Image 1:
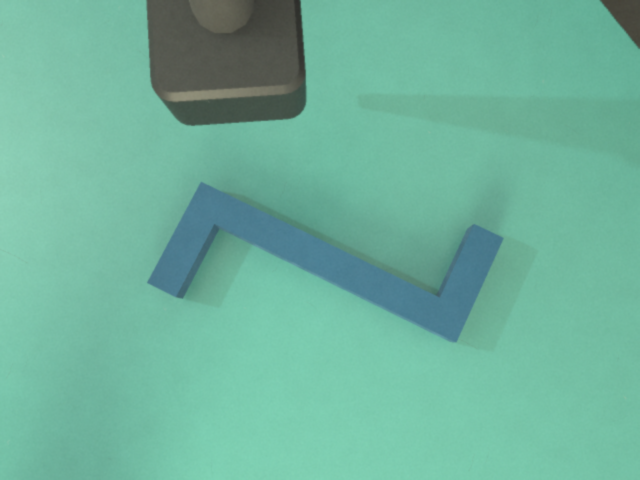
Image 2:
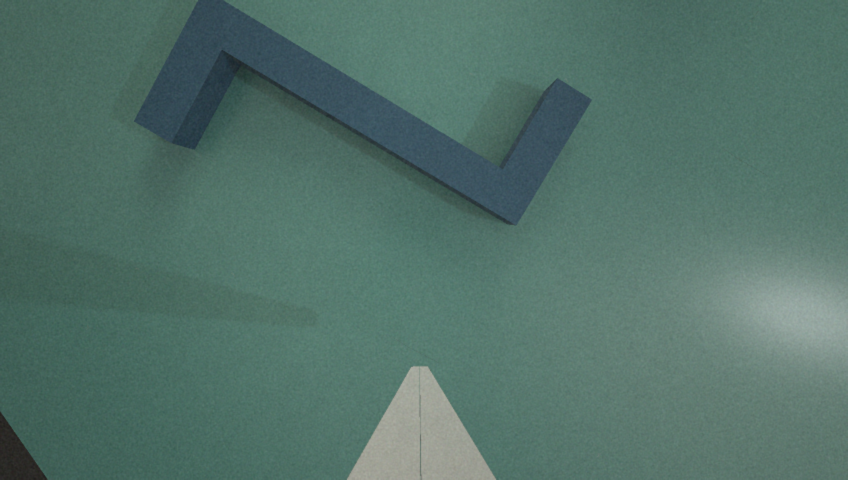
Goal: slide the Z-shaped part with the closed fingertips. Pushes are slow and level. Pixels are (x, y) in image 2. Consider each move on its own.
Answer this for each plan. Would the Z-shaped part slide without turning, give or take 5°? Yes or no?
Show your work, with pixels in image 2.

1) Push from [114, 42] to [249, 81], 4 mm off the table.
Center of mass: [367, 115]
Looking along the push, its line passes 1 mm left of the center of mass.
That leaves almost no lever to turn it.
Answer: Yes

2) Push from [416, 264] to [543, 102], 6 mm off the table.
Center of mass: [367, 115]
Looking along the push, its line passes 53 mm right of the center of mass.
Pushing on the right turns it counterclockwise.
Answer: No

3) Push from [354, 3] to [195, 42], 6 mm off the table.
Center of mass: [367, 115]
Looking along the push, its line passes 44 mm right of the center of mass.
Pushing on the right turns it counterclockwise.
Answer: No
